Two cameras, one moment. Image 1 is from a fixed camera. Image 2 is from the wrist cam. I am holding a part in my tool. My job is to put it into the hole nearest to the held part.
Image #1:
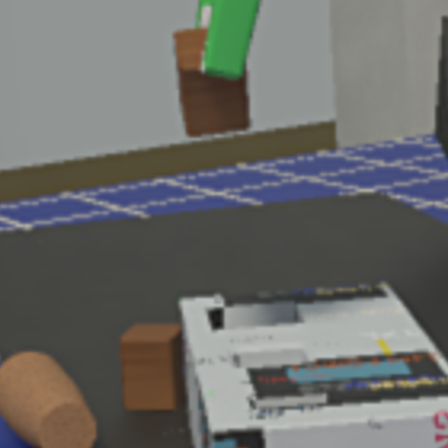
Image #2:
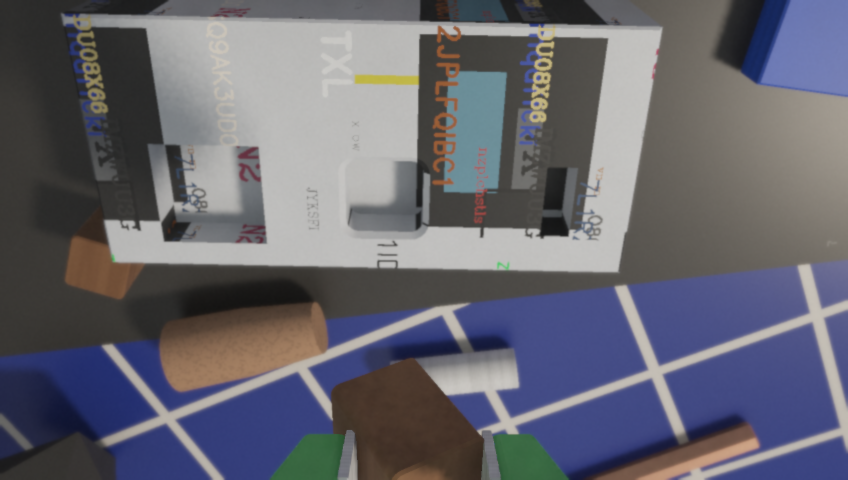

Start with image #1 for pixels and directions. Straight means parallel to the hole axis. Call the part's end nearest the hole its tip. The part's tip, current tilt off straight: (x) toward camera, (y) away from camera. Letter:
y

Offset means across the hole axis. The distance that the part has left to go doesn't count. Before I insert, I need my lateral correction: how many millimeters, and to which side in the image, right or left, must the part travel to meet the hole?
10.0 mm, right

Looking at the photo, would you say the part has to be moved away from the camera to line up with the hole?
Yes

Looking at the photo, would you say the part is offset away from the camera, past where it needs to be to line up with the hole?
No

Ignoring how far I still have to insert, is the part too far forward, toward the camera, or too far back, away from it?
It's too far forward.
